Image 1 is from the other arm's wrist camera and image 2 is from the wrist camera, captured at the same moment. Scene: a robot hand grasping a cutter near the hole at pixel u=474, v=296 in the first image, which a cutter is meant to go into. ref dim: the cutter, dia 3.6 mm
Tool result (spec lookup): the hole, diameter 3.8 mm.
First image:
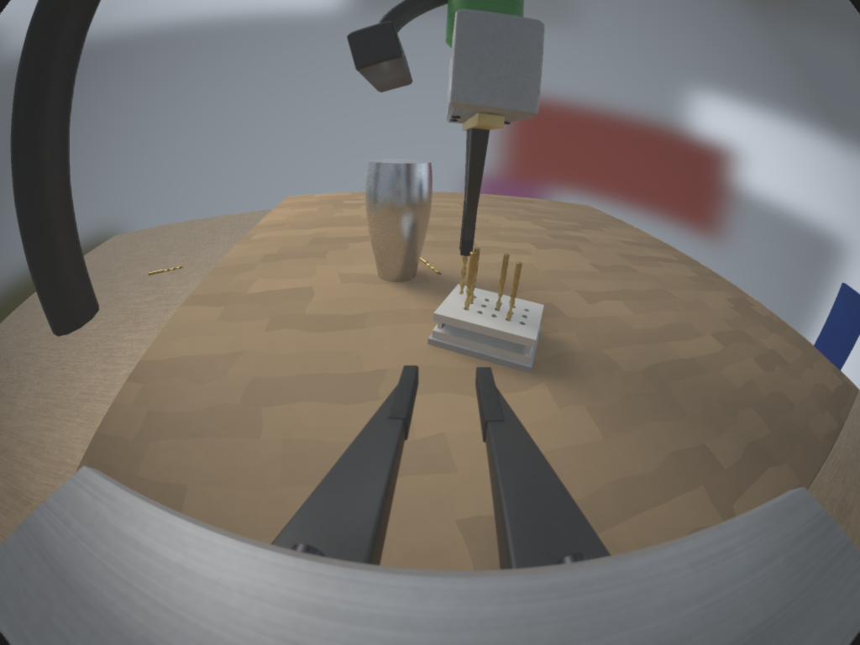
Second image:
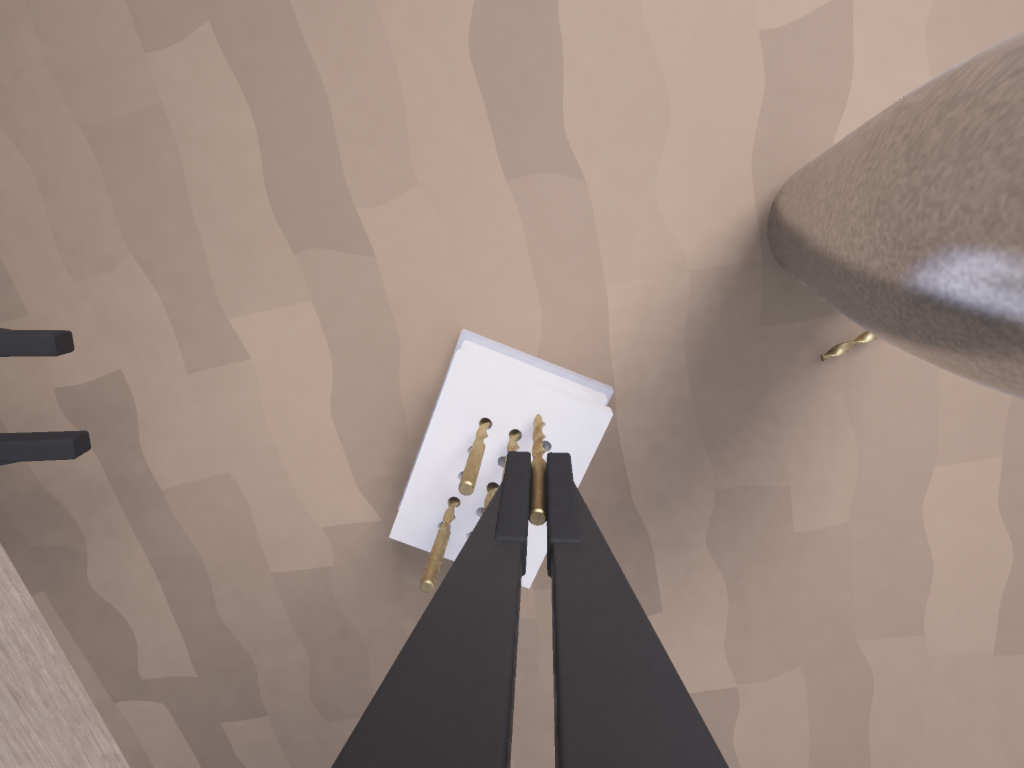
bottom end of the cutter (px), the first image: [461, 293]
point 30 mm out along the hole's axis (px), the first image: [479, 257]
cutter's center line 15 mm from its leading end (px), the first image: [463, 274]
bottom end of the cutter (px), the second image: [539, 419]
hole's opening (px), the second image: [544, 446]
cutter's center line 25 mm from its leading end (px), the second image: [538, 456]
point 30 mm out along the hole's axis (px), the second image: [545, 497]
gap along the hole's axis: 2.6 mm
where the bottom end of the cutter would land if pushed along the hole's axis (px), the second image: [539, 416]
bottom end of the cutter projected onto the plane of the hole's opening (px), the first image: [460, 297]

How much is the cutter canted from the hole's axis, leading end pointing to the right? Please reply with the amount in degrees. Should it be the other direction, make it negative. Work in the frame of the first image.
0

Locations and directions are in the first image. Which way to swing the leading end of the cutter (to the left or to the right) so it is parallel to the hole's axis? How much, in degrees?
0°

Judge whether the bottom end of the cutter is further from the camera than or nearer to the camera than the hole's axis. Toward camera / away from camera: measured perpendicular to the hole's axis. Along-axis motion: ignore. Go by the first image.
nearer

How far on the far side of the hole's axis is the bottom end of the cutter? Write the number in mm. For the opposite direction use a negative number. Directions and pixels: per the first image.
-2.9
